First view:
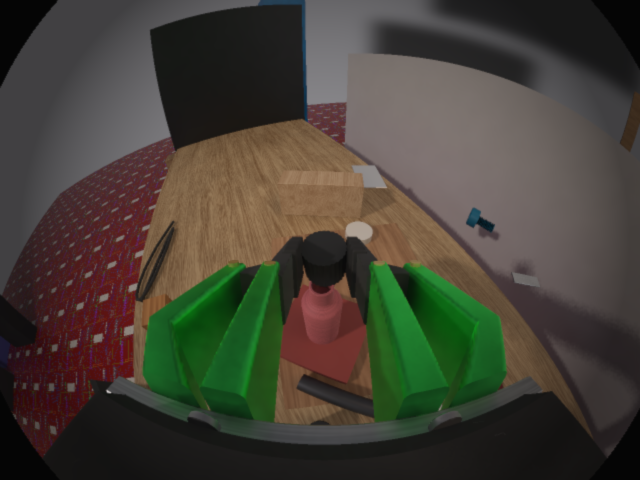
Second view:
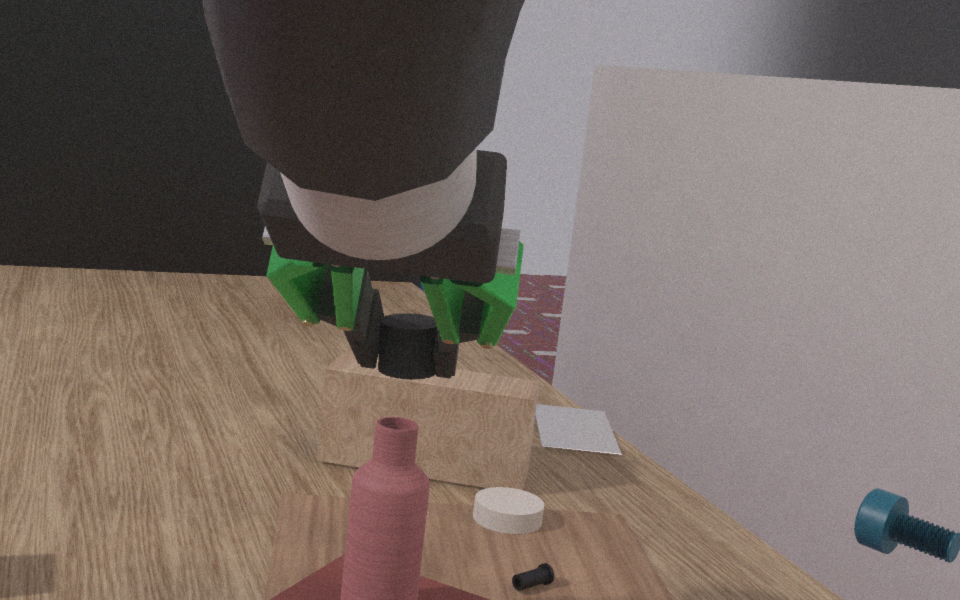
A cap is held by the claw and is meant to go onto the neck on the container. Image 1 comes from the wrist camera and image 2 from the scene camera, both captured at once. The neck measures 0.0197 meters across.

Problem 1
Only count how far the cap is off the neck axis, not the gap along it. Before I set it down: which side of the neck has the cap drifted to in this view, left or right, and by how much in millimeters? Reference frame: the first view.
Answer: Right, 2.9 millimeters

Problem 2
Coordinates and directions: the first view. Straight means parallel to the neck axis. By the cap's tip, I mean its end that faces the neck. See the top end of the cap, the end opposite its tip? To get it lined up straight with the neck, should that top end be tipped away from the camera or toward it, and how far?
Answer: Away from the camera, 2 degrees.

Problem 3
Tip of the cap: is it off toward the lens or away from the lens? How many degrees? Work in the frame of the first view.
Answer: Away from the lens, 2°

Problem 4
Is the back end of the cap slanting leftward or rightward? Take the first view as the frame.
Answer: It slants leftward.

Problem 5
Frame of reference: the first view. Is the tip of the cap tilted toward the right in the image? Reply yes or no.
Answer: yes

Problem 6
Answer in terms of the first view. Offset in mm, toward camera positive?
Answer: 5.1 mm

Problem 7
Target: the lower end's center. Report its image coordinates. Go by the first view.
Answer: x=325, y=269

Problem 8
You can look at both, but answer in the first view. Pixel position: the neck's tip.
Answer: x=321, y=284

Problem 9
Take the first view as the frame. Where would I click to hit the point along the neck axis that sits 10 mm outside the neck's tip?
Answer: x=321, y=277

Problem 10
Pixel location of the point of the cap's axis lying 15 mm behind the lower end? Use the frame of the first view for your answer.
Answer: x=324, y=255

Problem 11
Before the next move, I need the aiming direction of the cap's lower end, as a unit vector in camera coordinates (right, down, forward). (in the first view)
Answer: [0.05, 0.67, 0.74]

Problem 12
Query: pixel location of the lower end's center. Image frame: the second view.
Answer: x=408, y=370

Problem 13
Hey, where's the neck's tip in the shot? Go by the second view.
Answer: x=397, y=423

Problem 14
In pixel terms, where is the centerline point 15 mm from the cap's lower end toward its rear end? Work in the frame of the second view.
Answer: x=409, y=338

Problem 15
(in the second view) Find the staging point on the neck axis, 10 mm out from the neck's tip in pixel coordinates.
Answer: x=399, y=402

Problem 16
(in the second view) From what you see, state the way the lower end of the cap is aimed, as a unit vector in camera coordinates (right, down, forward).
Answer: [-0.06, 0.97, 0.24]

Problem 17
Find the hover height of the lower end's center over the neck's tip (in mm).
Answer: 27.1 mm

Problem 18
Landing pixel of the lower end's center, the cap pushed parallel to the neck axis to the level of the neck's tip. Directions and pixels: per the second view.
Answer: x=402, y=427

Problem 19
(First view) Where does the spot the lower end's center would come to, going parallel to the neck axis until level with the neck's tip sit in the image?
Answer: x=325, y=290
